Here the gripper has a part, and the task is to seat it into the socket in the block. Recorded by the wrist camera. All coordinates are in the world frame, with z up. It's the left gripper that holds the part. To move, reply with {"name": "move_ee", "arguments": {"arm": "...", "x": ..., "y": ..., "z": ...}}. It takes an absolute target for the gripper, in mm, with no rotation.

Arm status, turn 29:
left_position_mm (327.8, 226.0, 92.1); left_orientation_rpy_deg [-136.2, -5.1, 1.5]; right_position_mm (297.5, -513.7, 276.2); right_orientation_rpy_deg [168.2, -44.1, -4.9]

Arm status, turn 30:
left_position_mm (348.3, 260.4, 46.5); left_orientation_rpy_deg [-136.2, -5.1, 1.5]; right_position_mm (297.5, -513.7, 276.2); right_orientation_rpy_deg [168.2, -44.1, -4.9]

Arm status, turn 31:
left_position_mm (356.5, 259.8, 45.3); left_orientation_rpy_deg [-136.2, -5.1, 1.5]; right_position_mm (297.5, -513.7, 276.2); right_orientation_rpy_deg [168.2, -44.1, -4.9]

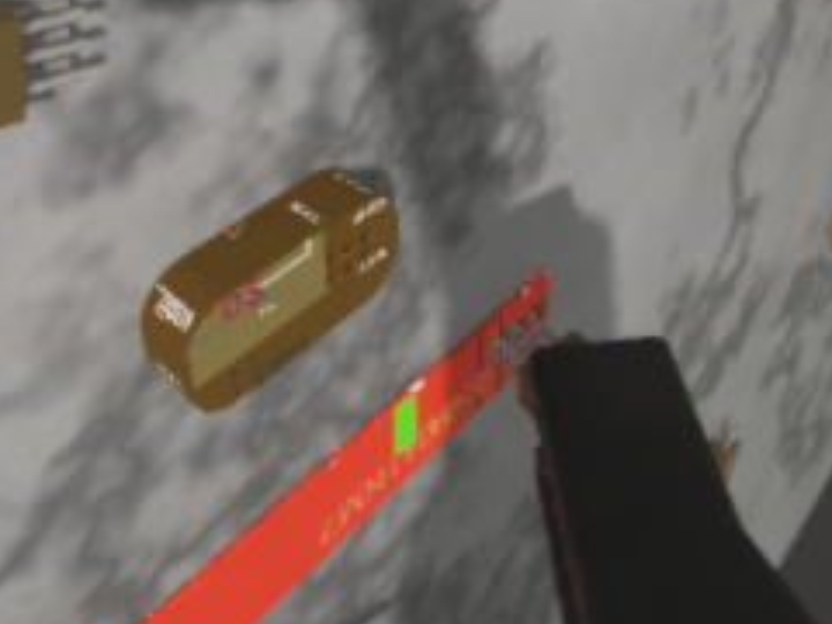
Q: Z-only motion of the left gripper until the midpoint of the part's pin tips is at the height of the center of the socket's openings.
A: {"name": "move_ee", "arguments": {"arm": "left", "x": 356.5, "y": 259.8, "z": 29.3}}
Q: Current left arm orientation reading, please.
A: [-136.2, -5.1, 1.5]
